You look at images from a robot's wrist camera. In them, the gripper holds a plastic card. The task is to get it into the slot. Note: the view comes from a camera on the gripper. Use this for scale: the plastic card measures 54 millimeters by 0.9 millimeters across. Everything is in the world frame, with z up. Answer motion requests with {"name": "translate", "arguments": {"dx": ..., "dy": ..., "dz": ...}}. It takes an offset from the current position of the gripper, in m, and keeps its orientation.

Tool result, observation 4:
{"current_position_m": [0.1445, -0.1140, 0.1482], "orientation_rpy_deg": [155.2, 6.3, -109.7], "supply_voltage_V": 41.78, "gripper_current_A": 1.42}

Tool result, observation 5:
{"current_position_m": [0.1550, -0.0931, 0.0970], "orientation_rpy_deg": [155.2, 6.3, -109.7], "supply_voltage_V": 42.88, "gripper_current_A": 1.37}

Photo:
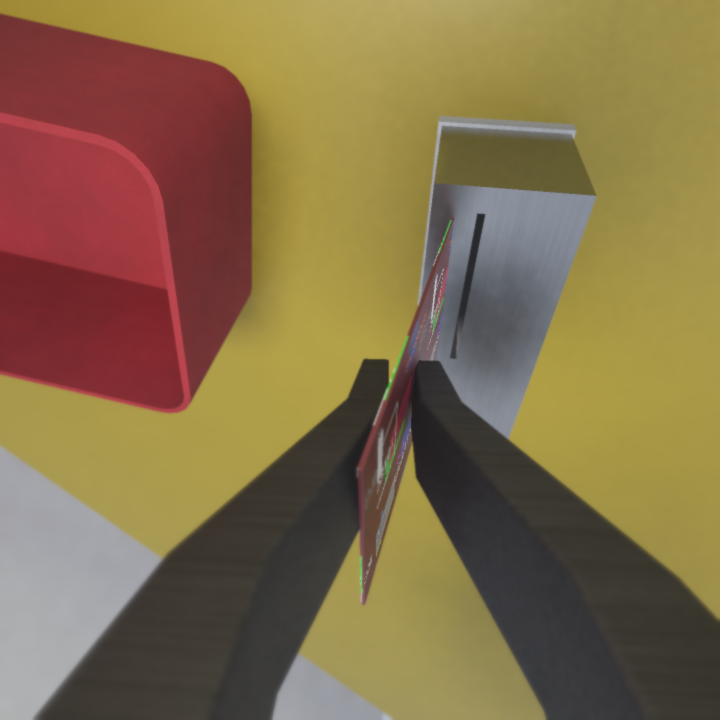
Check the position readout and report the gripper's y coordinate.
-0.0931 m
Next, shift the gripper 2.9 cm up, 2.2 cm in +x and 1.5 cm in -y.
{"name": "translate", "arguments": {"dx": 0.0220, "dy": -0.0150, "dz": 0.0290}}
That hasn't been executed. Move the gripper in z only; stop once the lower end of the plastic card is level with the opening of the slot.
{"name": "translate", "arguments": {"dx": 0.0000, "dy": 0.0000, "dz": -0.0018}}
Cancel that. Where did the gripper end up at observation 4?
[0.1445, -0.1140, 0.1482]
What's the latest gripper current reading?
1.37 A
